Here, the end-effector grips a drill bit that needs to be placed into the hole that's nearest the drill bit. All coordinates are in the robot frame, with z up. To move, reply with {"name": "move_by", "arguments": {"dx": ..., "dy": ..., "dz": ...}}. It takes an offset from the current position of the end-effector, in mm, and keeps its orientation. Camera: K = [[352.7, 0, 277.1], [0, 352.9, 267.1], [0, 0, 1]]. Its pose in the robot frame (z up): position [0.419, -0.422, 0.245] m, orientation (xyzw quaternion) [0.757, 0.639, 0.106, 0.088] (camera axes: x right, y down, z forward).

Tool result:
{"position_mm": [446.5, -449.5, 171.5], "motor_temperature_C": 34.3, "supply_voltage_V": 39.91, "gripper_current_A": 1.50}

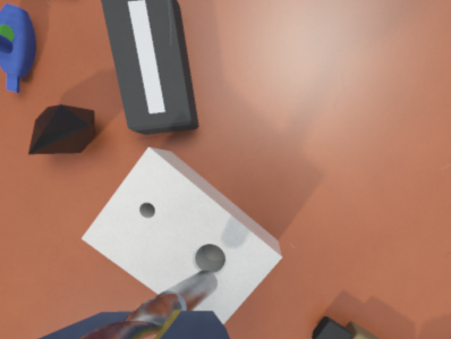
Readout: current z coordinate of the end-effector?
171.5 mm

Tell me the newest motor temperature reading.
34.3 C
